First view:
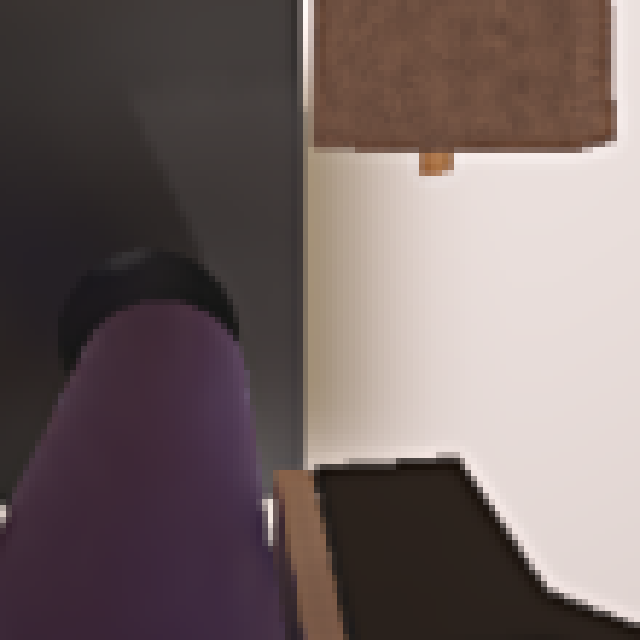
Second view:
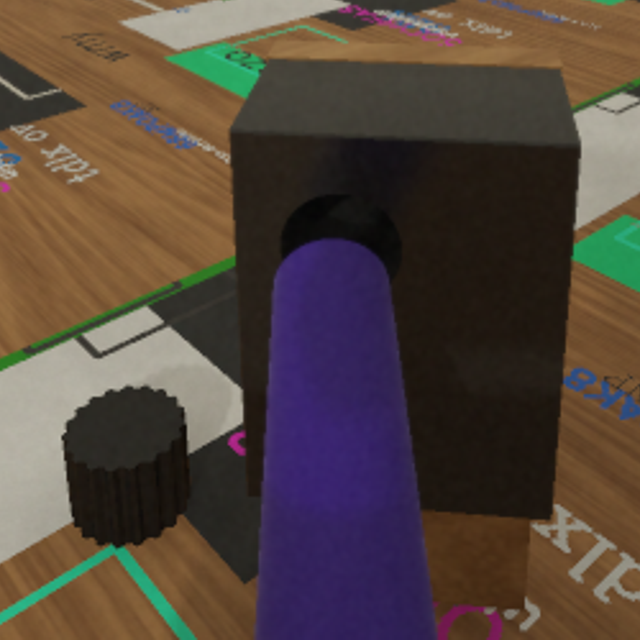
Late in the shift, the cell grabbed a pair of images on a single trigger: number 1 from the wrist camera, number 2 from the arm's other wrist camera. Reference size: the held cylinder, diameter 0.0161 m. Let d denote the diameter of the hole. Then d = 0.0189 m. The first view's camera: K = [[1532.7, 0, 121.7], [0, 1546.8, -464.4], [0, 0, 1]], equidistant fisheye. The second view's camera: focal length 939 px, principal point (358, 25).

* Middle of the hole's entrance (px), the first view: (148, 336)
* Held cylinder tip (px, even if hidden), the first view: (162, 378)
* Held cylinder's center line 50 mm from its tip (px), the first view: (141, 515)

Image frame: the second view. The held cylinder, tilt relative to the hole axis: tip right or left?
Left
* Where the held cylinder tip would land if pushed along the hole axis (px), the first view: (147, 354)
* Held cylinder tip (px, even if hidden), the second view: (331, 280)

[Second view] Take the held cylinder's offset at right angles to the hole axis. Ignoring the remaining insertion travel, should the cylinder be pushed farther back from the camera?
Yes.

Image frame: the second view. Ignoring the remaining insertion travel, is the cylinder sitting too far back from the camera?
No.
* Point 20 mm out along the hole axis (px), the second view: (322, 329)
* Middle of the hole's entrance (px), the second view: (340, 249)
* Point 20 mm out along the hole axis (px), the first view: (174, 378)
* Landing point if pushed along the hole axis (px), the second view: (340, 237)
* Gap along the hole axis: 11 mm
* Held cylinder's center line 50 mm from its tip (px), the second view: (344, 611)

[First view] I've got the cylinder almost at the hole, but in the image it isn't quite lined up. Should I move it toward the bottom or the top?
top

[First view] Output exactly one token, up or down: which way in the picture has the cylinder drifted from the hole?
down
